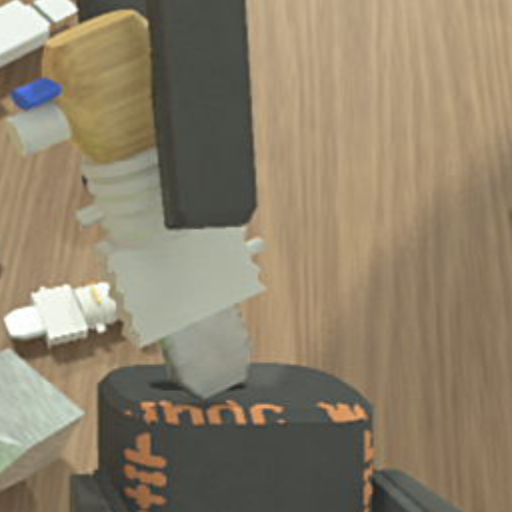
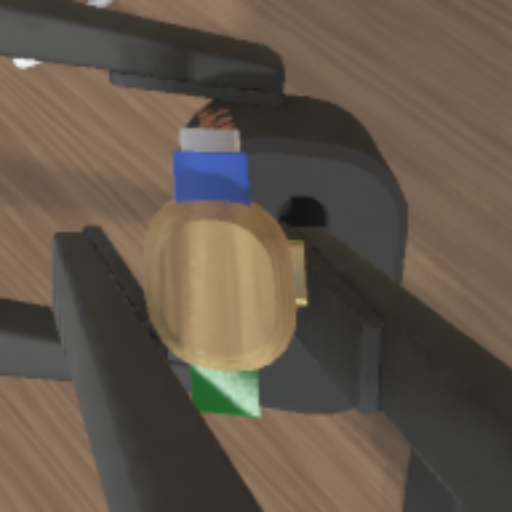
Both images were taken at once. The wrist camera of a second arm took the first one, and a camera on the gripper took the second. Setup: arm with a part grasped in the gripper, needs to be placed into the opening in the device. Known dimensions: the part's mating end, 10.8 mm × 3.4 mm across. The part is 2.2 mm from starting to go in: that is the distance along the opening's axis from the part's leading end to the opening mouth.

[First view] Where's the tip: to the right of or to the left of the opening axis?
Right

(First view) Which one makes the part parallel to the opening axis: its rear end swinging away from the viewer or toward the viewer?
Away

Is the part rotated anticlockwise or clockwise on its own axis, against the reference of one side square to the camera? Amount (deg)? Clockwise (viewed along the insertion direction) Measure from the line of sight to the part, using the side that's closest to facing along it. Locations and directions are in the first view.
18 deg anticlockwise

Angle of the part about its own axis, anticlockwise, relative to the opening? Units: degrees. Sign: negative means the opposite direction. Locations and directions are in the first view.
7

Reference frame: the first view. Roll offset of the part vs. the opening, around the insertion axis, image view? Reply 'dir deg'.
ccw 7

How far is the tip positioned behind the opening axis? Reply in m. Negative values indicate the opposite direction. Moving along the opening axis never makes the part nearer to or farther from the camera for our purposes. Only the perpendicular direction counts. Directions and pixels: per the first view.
-0.0076

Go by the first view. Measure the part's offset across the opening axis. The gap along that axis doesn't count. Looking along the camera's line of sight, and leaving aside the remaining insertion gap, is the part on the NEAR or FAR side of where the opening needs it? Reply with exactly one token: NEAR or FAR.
NEAR

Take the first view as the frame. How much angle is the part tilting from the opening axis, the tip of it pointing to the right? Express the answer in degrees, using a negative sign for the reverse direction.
17

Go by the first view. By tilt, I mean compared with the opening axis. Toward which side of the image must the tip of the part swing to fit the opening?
Left

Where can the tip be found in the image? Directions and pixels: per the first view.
(220,385)

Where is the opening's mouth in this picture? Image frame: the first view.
(196,384)

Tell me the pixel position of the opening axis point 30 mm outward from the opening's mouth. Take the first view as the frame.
(197,156)

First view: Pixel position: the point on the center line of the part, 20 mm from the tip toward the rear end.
(168,243)

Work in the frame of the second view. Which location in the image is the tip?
(226,250)

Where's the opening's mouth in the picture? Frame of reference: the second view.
(300,248)

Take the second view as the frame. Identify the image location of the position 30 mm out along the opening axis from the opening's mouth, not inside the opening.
(359,402)

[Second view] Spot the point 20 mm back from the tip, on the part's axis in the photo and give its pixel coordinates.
(222,262)

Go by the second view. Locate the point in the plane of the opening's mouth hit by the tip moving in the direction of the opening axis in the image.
(223,241)

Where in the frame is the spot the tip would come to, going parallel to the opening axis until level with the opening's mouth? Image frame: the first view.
(220,403)
